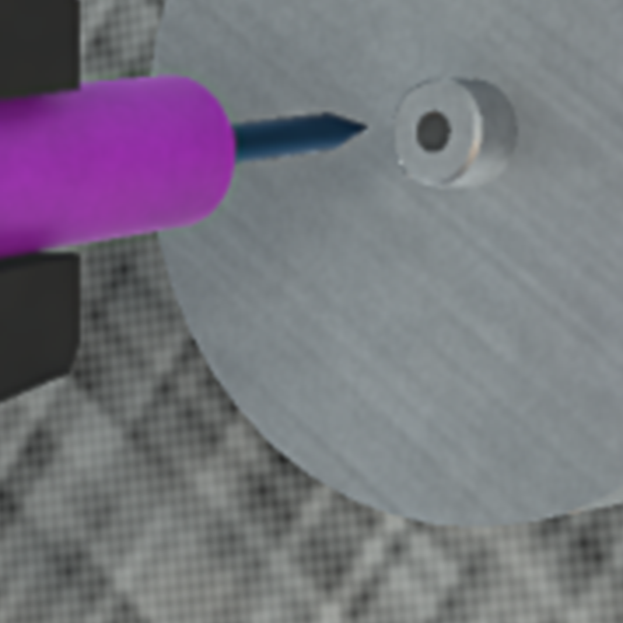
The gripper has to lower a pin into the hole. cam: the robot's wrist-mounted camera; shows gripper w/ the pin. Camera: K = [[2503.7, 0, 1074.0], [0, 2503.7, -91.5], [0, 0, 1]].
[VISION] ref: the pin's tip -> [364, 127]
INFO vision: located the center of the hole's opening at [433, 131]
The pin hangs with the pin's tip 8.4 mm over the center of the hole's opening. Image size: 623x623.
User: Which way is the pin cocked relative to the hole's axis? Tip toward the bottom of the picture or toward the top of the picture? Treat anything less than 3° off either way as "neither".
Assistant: up
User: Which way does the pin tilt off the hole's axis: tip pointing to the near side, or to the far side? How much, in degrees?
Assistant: far side, 1°
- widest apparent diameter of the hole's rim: 42 px
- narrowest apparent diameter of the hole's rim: 34 px
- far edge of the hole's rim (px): [416, 131]
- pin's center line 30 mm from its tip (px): [69, 164]
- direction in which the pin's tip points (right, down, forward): [0.36, 0.00, 0.93]
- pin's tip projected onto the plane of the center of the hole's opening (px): [434, 129]
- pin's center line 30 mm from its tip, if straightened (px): [64, 115]
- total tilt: 6°
